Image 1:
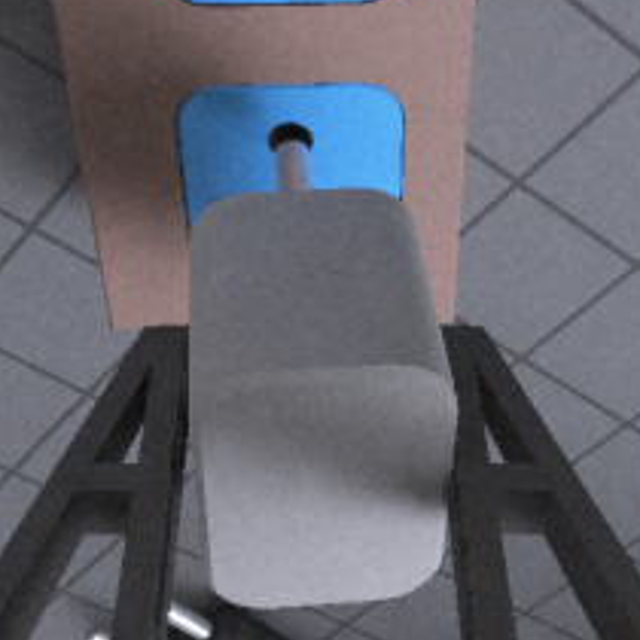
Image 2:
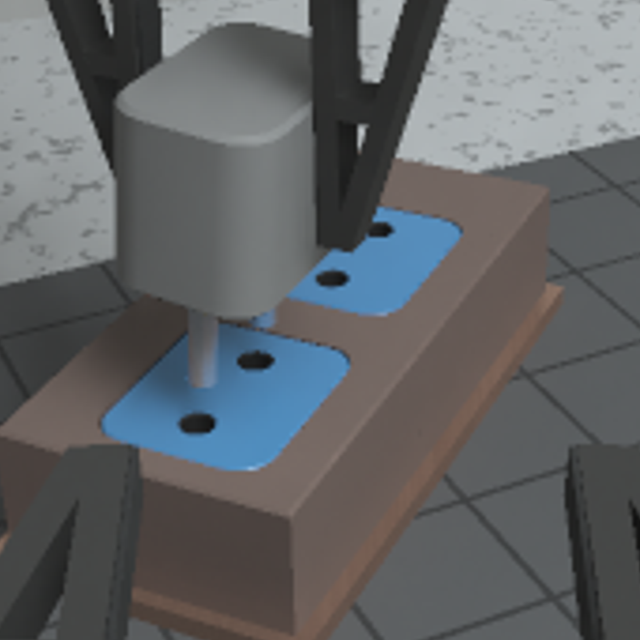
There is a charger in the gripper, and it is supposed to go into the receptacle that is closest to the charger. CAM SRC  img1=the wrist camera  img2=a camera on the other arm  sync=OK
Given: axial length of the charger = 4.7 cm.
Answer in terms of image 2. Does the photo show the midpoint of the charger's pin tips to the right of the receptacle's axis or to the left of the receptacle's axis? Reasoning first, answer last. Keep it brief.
Leading end at [232, 352], receptacle at [227, 391]
Gap along the axis ≈ 5.9 mm
Pushed straight in, it lands at [234, 384]
Its miss has a component of 7.9 px to the right
Scale that way ≈ 6.48 px/mm
Offset = 7.9 / 6.48 = 1.2 mm
Answer: right

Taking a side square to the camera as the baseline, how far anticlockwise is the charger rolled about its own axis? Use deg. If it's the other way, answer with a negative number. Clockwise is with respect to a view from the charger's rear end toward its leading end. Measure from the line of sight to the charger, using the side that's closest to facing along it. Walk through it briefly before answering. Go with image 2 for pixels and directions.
Across its leading end, its midline runs from [221, 348] to [244, 356]
Square to the camera, that would run from [219, 351] to [246, 352]
So it's rolled about 28° clockwise
Answer: -28

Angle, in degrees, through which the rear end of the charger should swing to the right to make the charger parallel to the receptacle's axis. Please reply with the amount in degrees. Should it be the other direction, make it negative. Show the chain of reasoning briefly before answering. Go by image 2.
Leading end at [232, 352]
30 mm back along its center line: [238, 180]
If it were straight, that would be at [223, 176]
The difference has a component of 15.3 px to the right
At about 6.93 px/mm, that's 15.3 / 6.93 = 2.2 mm
Its rear end leans asin(2.2 / 30) = 4° that way, so its leading end points to the left
Answer: -4

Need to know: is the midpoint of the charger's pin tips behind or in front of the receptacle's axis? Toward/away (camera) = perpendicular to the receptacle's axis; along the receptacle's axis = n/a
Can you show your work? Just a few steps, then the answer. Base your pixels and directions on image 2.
Image 2: leading end at [232, 352], receptacle at [227, 391]
Image 1: leading end at [292, 213], receptacle at [292, 199]
Let g be the gap along the axis, d the offset away from image 2's camera, and s the offset to the right in image 2
s ≈ 1.2 mm
In image 2 it looks 6.0 mm out along the axis: 0.83 g + 0.55 d = 6.0
In image 1 it looks 1.8 mm out along the axis: 0.61 g - 0.67 d - 0.43 s = 1.8
Solving: g = 5.9 mm, d = 1.9 mm
Answer: behind

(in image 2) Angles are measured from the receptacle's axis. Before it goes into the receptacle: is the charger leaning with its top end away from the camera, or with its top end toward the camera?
toward

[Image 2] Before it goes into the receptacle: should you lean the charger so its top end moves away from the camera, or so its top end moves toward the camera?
away
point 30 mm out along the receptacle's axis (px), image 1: [289, 359]
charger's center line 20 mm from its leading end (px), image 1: [304, 319]
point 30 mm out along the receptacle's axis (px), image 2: [217, 219]
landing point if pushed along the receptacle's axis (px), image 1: [293, 186]
